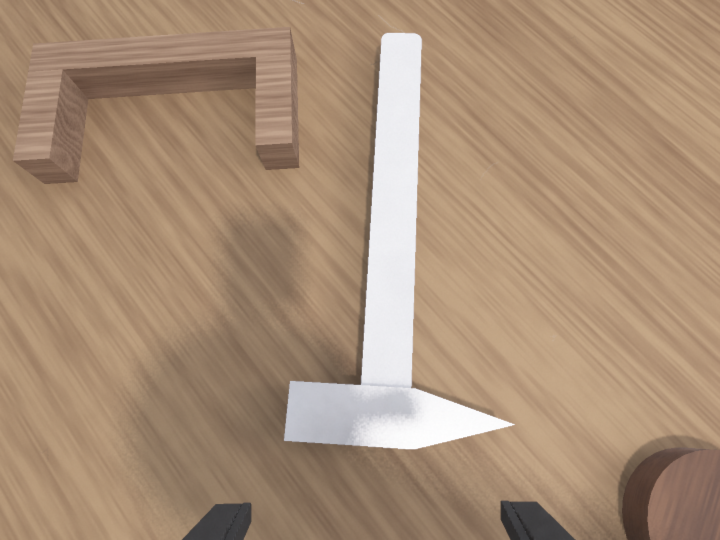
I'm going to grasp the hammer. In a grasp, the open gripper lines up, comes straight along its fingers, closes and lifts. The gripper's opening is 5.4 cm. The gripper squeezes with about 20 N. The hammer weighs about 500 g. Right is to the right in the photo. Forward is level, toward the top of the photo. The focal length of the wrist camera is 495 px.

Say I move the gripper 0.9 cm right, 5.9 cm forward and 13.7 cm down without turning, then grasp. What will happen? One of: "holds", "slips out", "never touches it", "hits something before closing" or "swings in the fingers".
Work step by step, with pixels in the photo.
Open fingertips: (338, 343) and (442, 341)
Their height above the table: 0.6 cm
Way in: clear.
The fingers overlap it by 1.5 cm from their tips.
Width at the pads: 2.4 cm
Once gripped, the pads press on it about 5° from head-on.
Weight: about 500 g
Center of mass: (379, 387)
The pads can hold that.
Answer: holds

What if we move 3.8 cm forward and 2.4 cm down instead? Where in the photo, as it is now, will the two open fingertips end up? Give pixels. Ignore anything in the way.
(280, 354) and (468, 351)

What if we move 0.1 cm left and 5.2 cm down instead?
(288, 484) and (458, 482)

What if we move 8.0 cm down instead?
(302, 475) and (447, 474)
